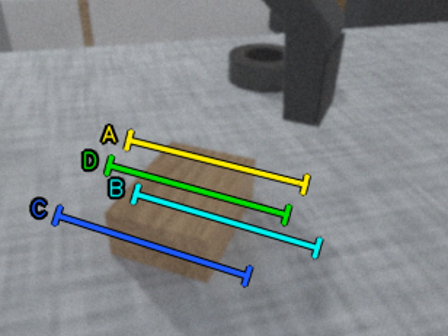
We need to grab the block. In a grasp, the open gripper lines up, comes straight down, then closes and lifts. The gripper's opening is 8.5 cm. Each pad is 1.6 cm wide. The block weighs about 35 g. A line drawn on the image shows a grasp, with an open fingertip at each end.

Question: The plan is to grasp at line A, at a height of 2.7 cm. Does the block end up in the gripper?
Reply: No
